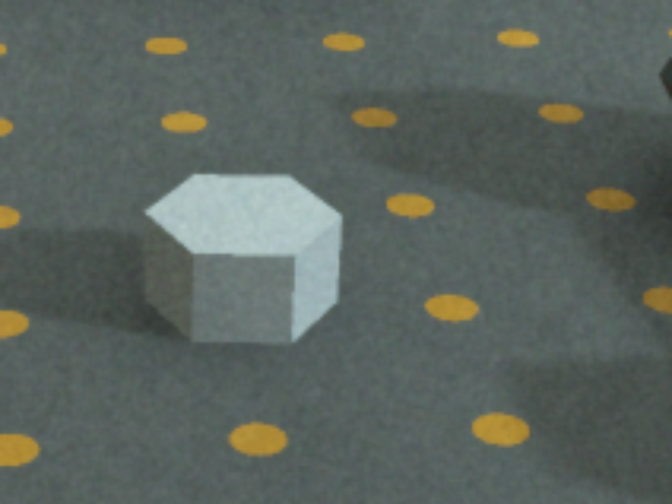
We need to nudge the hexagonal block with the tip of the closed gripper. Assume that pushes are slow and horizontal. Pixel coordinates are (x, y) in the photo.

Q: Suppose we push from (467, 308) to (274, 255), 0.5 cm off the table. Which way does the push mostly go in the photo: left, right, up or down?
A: left

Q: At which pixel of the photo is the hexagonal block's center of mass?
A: (241, 257)

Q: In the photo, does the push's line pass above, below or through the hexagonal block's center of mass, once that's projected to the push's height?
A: Above it

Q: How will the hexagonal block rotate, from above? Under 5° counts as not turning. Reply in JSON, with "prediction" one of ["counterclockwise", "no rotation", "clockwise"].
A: {"prediction": "counterclockwise"}
